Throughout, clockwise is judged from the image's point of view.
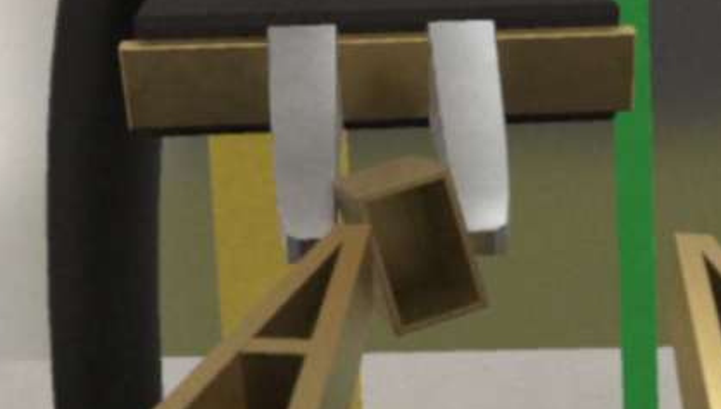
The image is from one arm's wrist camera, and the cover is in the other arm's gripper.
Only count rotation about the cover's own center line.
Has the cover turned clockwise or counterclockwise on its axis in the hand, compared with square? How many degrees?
Counterclockwise, 14.2°
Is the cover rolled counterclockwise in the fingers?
Yes
